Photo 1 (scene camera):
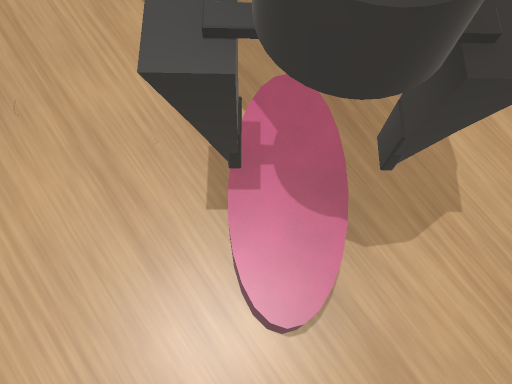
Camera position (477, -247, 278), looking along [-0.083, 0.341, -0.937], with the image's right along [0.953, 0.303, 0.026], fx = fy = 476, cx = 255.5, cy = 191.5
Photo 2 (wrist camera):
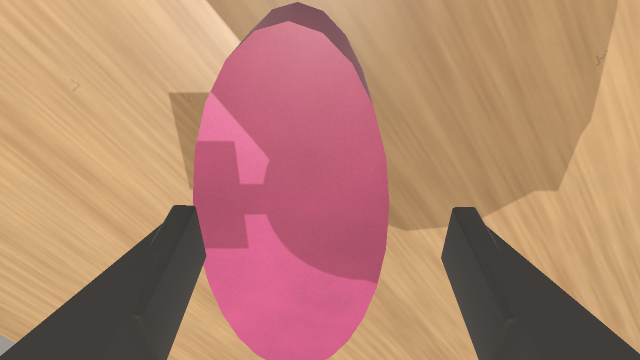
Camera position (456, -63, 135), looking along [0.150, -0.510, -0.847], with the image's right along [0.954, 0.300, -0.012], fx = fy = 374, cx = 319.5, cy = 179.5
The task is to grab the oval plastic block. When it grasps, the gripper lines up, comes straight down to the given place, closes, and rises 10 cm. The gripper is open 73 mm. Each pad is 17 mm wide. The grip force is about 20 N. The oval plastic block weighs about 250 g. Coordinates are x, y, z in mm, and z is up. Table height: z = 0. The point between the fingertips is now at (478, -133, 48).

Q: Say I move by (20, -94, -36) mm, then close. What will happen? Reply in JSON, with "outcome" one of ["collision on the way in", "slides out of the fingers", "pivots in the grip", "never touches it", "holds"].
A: {"outcome": "slides out of the fingers"}

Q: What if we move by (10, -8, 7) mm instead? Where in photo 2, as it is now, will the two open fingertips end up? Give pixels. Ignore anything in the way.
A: (225, 273) and (470, 275)

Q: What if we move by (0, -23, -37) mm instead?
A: (217, 215) and (393, 216)

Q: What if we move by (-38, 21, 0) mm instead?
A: (63, 137) and (348, 138)
